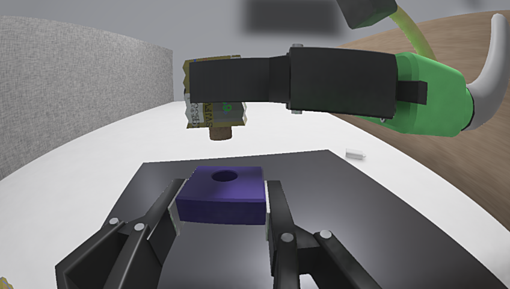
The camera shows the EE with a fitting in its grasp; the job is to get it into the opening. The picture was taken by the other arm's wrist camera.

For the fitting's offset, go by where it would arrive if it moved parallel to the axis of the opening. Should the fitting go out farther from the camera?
No

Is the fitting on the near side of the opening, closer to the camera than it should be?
No

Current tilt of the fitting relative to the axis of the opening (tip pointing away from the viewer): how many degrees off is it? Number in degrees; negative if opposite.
-2
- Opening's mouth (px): (224, 175)
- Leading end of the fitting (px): (221, 138)
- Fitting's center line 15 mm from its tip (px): (219, 114)
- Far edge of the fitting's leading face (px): (221, 136)
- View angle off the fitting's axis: 78 degrees
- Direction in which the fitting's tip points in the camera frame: [0.03, 0.97, 0.24]
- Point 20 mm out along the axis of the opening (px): (223, 144)
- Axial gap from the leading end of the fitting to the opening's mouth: 22 mm
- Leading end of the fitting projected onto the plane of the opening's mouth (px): (222, 171)
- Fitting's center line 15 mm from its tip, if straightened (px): (220, 114)
